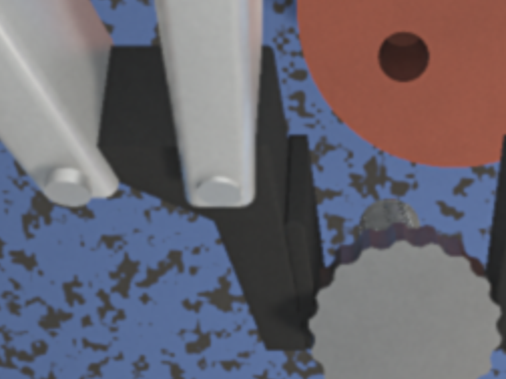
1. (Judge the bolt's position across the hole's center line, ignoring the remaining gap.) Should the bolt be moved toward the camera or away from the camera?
toward the camera
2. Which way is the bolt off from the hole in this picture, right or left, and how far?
Left, 3.0 mm
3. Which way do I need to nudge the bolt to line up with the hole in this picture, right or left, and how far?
Right, 3.0 mm
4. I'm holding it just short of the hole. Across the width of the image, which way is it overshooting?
To the left.
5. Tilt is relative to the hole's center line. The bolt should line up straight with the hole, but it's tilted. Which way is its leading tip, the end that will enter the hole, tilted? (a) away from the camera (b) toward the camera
a
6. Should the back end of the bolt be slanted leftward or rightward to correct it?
It should be slanted leftward.
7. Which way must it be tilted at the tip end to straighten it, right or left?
right
